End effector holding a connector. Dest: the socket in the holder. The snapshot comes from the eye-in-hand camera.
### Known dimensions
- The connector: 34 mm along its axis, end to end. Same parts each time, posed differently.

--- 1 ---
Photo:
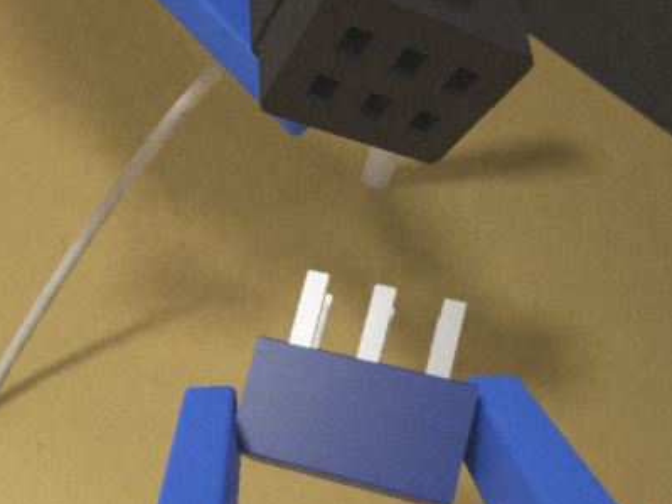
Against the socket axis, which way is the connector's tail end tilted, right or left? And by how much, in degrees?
Left, 19°
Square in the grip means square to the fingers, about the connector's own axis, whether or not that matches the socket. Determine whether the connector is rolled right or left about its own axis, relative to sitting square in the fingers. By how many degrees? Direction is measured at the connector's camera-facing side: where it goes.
Left, 7°
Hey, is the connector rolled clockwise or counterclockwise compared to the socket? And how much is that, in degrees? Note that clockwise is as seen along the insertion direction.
Counterclockwise, 32°
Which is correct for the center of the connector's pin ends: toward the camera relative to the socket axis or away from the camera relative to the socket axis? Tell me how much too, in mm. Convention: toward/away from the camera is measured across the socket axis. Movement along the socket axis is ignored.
Away, 7 mm
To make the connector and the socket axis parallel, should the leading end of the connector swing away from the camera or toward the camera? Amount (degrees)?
Away, 10°
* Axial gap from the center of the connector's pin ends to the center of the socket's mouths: 42 mm

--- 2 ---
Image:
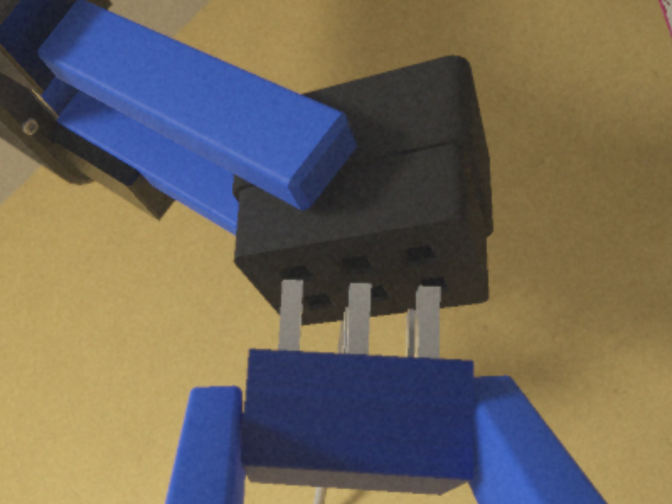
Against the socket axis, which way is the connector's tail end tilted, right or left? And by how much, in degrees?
Left, 1°
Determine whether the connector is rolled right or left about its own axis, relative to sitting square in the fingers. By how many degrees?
Left, 1°
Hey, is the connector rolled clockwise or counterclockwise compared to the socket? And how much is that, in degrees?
Clockwise, 21°
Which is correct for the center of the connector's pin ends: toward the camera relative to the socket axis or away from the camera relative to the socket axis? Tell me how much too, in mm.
Toward, 6 mm
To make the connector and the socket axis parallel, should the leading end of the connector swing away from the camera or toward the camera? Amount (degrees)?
Away, 7°
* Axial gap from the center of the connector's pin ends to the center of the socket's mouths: 7 mm
